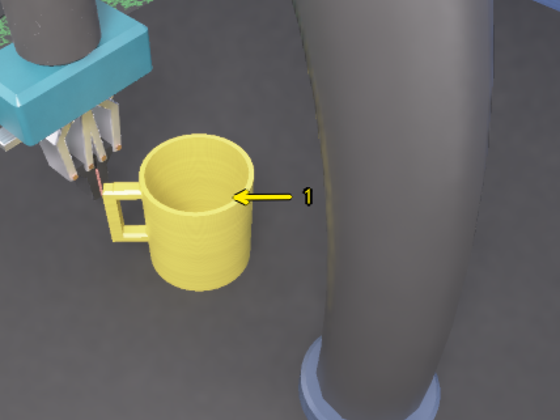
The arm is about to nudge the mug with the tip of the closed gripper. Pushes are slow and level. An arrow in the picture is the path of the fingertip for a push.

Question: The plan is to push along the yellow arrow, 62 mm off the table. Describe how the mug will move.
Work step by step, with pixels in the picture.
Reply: The push goes from (289, 196) to (236, 197).
In the picture, it goes mostly left.
The center of mass is at (190, 220). Projected to the push's height, it's at (189, 197).
The push's line passes through the center of mass.
Pushing left, through the center of mass, slides it with almost no turn.
Answer: It slides along with almost no turn.
